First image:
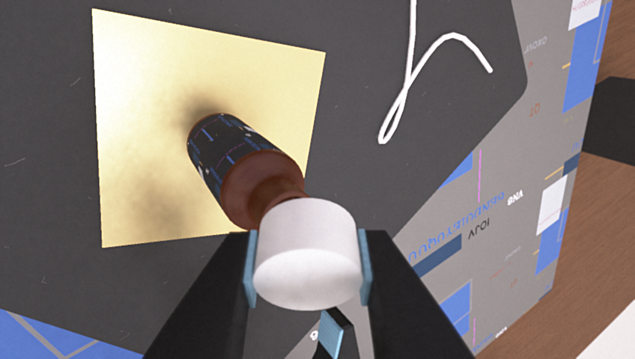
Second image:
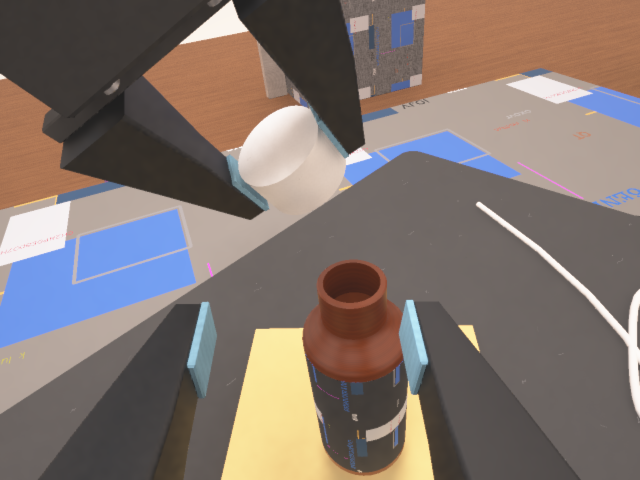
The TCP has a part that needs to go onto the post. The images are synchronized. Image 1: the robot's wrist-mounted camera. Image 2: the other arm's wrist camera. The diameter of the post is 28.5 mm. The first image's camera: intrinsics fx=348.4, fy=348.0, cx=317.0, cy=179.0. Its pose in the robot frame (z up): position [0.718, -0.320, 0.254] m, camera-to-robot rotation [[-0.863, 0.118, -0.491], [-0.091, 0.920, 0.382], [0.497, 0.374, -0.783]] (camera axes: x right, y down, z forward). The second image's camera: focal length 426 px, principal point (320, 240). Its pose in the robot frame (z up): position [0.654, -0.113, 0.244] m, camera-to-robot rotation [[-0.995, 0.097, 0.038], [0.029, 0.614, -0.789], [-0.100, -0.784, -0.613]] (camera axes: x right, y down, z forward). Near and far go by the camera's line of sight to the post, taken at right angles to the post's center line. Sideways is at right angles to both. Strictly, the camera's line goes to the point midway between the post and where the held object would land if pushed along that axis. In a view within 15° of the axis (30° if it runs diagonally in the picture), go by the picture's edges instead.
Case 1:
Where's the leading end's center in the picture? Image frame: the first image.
(307, 231)
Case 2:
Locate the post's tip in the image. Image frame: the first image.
(289, 218)
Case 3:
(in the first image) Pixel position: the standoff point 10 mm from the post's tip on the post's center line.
(299, 228)
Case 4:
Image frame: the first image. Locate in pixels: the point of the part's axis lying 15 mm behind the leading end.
(308, 267)
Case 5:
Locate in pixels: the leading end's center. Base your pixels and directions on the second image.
(307, 176)
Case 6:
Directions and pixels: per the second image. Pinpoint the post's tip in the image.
(351, 281)
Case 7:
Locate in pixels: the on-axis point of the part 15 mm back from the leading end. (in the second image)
(285, 154)
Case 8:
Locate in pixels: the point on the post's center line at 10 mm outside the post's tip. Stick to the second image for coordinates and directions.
(350, 263)
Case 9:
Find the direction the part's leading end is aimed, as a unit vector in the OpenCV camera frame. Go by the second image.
[0.50, 0.43, 0.75]
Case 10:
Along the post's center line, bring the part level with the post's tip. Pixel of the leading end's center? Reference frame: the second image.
(317, 255)
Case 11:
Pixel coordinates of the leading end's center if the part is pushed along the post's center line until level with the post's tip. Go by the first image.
(265, 187)
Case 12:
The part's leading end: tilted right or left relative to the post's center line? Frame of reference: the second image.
right
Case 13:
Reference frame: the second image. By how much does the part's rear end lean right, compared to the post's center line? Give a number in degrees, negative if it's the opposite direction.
-25
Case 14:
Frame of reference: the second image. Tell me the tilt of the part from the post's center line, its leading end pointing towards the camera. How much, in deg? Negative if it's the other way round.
-20
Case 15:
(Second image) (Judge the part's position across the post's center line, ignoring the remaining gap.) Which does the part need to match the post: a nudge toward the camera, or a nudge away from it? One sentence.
It needs a nudge toward the camera.
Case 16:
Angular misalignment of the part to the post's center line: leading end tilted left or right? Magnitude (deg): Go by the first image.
32° right
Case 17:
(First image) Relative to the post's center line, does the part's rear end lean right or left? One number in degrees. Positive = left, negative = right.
32
